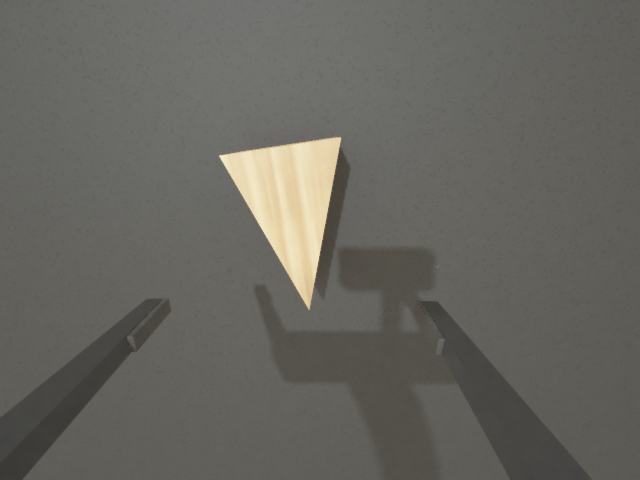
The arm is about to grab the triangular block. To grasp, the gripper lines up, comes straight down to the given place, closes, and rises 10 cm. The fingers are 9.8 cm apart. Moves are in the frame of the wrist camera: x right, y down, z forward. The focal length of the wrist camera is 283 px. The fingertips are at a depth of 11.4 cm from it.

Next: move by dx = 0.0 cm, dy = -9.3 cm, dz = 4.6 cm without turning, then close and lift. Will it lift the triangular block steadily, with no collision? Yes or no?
No
